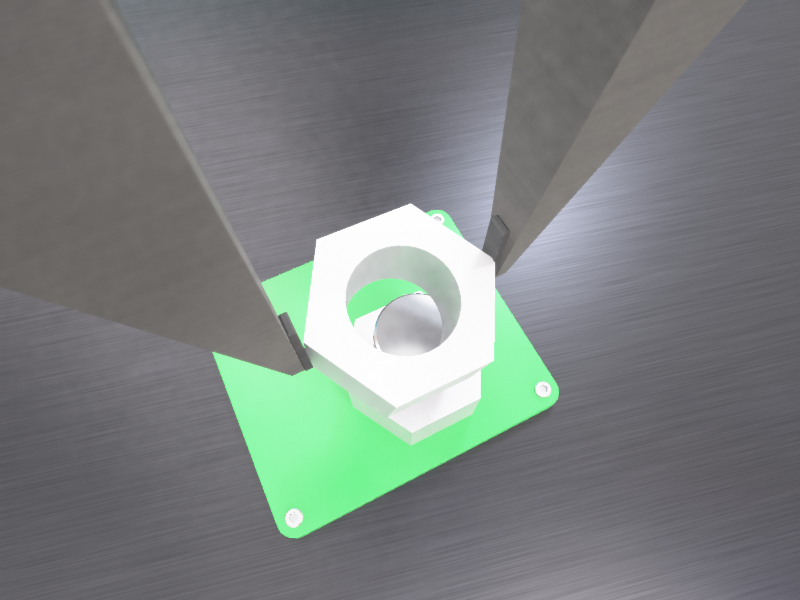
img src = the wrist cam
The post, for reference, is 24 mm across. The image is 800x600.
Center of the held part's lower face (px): (393, 325)
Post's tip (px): (417, 331)
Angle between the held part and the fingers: 9.7 degrees
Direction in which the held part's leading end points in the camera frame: [-0.12, 0.31, 0.94]
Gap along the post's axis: 10.8 mm
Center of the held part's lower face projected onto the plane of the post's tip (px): (393, 341)
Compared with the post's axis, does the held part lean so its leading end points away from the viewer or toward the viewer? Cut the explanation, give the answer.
Away
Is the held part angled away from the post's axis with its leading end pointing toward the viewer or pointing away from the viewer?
Away
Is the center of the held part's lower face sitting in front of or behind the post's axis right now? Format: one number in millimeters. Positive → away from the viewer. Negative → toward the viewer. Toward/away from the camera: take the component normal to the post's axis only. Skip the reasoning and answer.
-2.8
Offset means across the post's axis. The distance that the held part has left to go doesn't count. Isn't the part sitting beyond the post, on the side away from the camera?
No
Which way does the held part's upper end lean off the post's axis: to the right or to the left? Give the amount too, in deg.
Right, 7.3 degrees
